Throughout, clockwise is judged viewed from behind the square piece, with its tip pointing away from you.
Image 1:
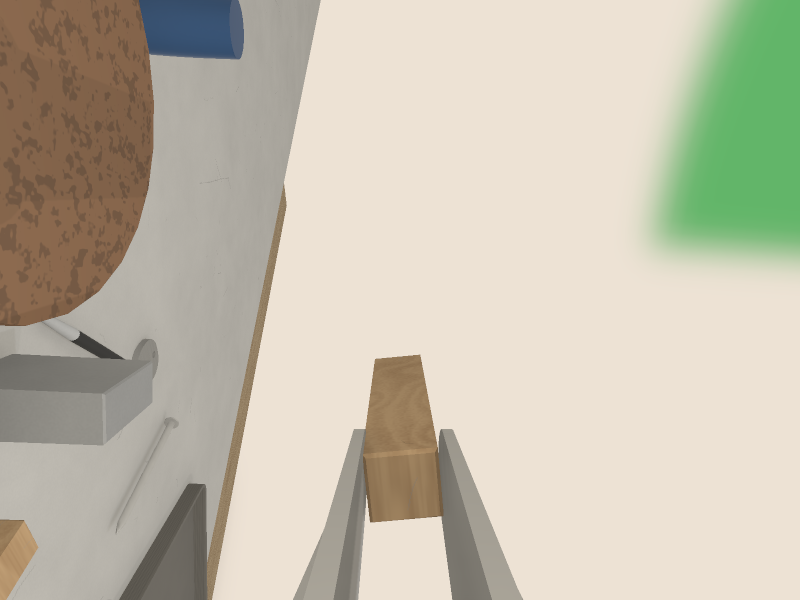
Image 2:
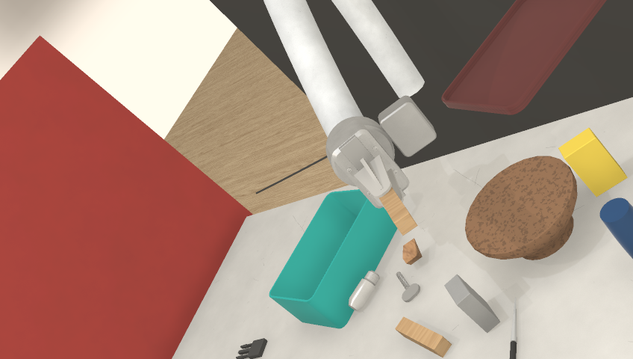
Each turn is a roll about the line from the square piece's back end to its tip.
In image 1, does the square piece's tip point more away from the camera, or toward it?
away
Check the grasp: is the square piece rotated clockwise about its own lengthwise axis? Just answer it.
no
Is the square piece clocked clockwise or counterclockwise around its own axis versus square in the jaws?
counterclockwise
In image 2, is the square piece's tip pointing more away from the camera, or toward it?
toward
